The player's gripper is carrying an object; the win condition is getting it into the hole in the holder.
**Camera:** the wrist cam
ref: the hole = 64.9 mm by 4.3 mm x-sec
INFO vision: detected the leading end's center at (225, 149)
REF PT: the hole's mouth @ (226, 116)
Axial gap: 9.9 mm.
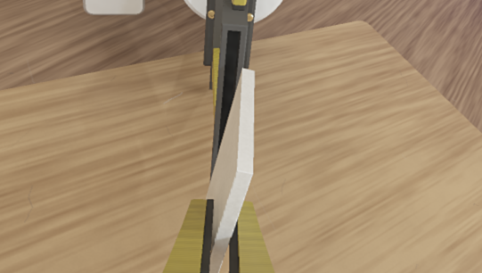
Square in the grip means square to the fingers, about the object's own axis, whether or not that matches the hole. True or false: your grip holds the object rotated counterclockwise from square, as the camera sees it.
False
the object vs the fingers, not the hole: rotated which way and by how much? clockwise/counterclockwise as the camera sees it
clockwise, 10°
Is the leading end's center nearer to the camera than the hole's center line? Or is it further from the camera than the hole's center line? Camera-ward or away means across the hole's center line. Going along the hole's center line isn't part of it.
Further
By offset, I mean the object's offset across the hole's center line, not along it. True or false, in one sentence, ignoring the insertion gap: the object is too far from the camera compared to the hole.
True, it is too far from the camera.
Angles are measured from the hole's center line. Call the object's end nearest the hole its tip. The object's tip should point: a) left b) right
a
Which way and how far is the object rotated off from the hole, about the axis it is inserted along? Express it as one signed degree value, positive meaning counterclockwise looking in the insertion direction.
-8°
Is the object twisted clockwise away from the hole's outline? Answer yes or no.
Yes
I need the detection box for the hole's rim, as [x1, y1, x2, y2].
[214, 30, 241, 186]
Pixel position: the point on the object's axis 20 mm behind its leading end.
(221, 192)
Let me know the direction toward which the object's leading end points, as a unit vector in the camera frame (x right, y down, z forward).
[0.02, -0.54, 0.84]
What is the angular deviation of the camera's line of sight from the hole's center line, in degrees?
34
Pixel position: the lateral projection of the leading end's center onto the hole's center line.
(226, 133)
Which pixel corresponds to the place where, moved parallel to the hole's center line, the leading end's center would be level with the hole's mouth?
(225, 131)
